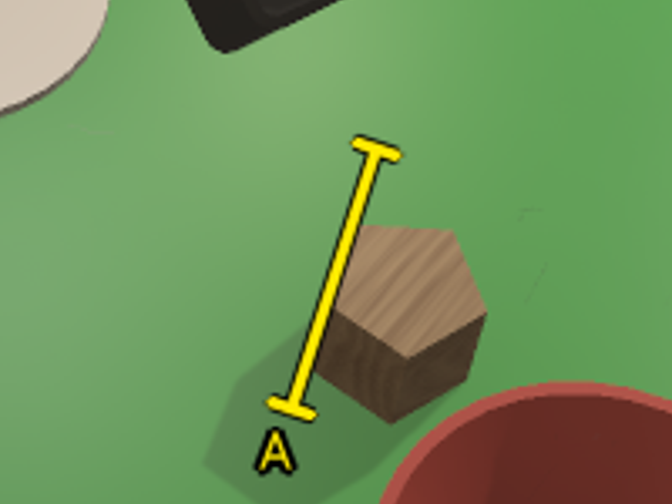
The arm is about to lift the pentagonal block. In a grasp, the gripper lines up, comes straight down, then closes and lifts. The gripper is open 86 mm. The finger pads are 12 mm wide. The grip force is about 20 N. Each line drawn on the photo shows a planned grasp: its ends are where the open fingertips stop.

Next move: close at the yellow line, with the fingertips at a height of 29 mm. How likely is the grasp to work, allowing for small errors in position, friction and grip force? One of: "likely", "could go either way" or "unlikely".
likely
